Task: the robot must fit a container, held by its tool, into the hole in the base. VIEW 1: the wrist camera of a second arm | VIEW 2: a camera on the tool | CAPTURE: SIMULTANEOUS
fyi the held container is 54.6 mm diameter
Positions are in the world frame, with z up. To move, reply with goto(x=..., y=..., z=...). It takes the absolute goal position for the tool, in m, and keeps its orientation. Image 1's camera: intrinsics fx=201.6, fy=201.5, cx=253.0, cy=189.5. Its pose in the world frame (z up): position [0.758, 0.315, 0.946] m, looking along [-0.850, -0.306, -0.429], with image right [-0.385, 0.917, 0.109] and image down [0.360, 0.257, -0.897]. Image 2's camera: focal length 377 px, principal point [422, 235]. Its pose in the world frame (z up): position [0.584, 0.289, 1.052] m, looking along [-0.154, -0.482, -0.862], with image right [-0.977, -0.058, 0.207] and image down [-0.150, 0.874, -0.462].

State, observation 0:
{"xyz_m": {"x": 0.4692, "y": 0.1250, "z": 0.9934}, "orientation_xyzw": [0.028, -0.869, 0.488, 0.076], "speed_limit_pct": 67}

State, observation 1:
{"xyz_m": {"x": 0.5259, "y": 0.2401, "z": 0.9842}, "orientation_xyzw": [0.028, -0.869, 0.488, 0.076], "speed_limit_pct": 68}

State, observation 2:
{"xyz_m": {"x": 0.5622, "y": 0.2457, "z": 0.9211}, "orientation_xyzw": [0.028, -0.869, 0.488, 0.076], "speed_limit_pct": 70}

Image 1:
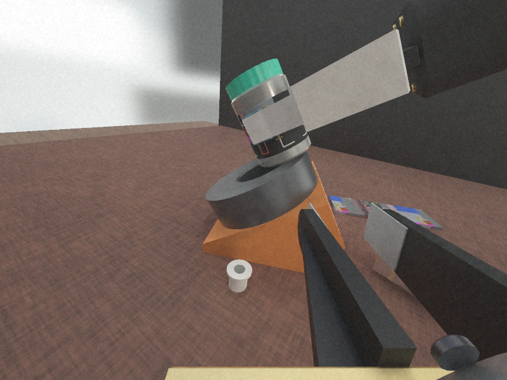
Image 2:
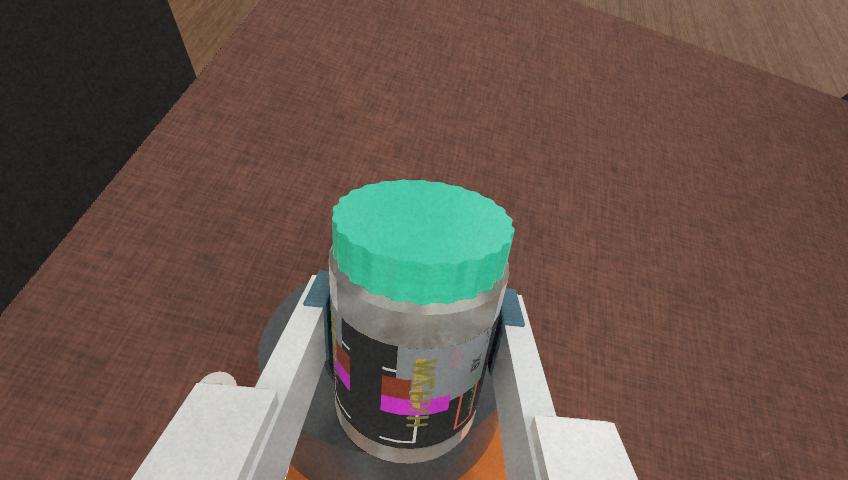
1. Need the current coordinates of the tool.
{"x": 0.5622, "y": 0.2457, "z": 0.9211}
